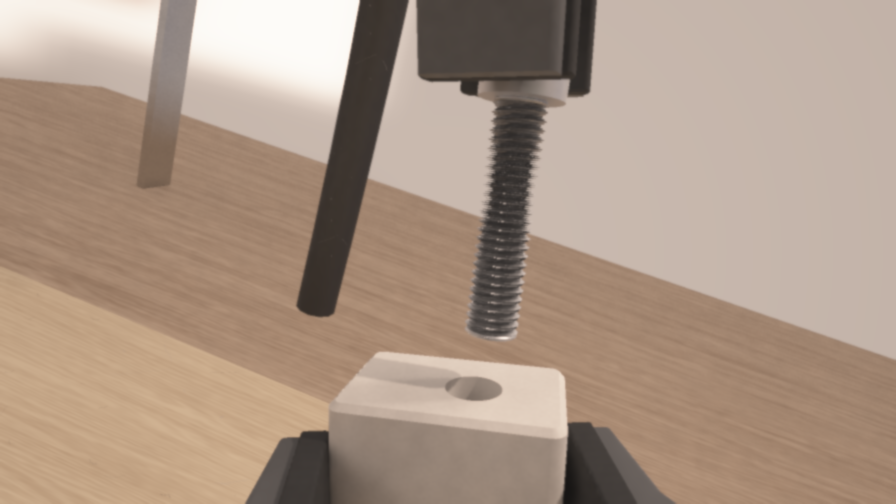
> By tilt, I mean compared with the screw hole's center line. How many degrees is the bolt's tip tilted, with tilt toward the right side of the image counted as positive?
-5°
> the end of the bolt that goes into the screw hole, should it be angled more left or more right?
right
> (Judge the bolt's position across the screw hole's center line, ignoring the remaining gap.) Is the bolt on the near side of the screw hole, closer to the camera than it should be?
No
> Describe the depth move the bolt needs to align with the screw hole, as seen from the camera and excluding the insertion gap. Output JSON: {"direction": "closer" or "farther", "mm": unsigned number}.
{"direction": "closer", "mm": 1.9}
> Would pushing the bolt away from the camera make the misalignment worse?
Yes
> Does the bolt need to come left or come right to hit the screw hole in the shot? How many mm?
Left, 2.7 mm
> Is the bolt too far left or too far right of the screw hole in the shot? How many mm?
Right, 2.7 mm
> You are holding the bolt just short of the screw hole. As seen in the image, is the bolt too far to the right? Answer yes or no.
Yes
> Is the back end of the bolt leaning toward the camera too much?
No
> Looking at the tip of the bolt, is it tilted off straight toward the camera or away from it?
Toward
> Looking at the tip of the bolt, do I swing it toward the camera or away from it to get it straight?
Away
